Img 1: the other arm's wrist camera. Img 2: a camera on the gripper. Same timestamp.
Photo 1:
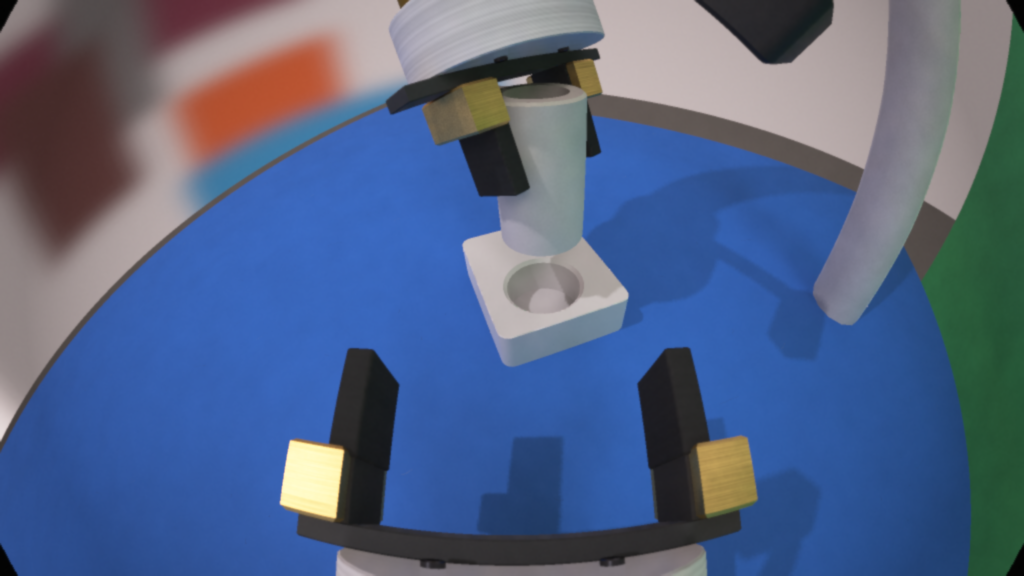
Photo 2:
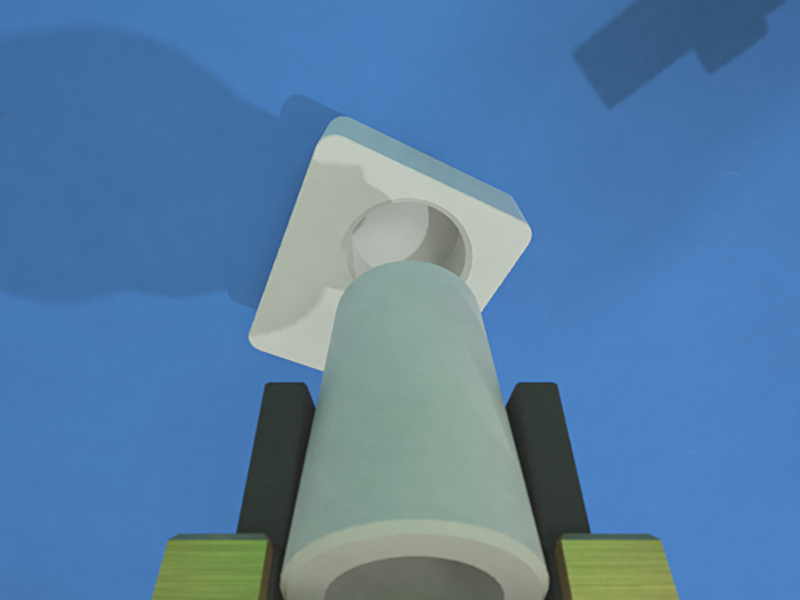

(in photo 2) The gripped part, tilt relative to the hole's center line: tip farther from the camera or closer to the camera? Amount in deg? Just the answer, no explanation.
0 deg
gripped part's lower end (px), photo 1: (541, 231)
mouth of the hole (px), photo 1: (543, 283)
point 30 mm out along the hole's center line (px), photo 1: (542, 239)
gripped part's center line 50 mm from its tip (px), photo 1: (538, 131)
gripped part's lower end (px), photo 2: (407, 323)
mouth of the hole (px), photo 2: (406, 261)
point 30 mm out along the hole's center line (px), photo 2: (407, 313)
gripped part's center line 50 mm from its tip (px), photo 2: (411, 493)
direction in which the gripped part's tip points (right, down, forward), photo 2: [0.00, -0.56, 0.83]
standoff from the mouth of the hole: 34.8 mm
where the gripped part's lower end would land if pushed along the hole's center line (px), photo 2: (406, 261)
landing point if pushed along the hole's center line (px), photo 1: (543, 283)
